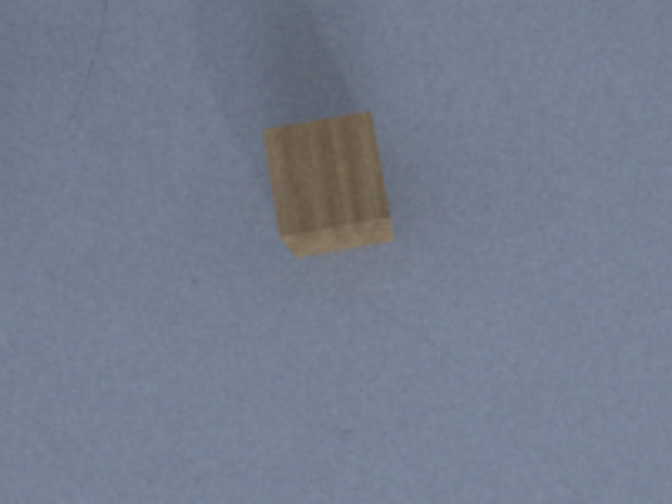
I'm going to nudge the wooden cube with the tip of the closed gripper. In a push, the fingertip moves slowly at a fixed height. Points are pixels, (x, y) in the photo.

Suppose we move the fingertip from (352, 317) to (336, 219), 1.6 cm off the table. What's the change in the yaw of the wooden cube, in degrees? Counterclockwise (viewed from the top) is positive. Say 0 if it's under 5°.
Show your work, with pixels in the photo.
In the photo, it goes mostly up.
The center of mass is at (331, 188).
The push's line passes through the center of mass.
Pushing up, through the center of mass, slides it with almost no turn.
Answer: 0
